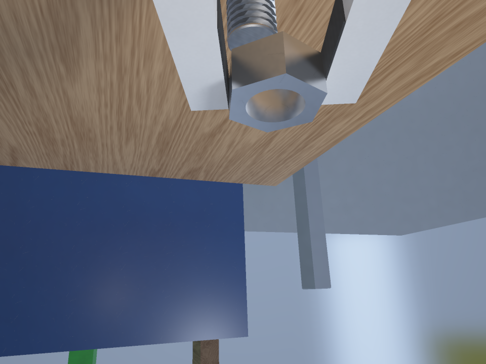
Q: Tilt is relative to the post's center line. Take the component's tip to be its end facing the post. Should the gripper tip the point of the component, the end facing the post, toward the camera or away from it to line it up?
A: Toward the camera
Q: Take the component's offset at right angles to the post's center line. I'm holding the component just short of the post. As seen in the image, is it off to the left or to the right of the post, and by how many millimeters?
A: To the right, 5.7 mm
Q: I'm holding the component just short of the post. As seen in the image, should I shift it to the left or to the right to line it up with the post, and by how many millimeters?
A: To the left, 5.7 mm
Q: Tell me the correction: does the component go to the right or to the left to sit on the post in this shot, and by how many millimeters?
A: To the left, 5.7 millimeters
